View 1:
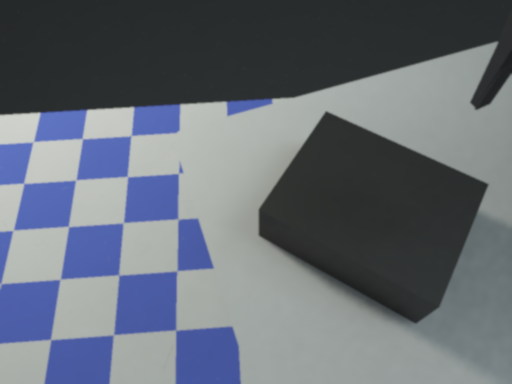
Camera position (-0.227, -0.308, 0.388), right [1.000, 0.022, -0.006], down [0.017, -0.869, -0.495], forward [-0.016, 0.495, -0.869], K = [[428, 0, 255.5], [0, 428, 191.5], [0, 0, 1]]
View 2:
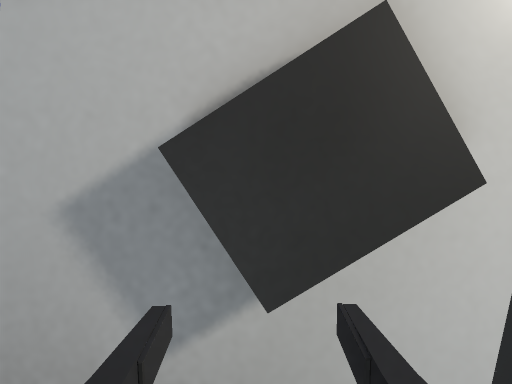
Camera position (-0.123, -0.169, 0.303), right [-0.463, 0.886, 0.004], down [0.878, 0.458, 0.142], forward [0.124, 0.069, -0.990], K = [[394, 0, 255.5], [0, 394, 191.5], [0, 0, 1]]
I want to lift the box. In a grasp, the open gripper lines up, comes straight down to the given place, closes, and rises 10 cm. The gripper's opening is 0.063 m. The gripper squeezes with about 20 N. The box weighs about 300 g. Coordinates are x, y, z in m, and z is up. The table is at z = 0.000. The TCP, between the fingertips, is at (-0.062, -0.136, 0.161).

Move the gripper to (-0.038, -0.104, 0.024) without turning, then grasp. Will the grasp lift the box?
No.
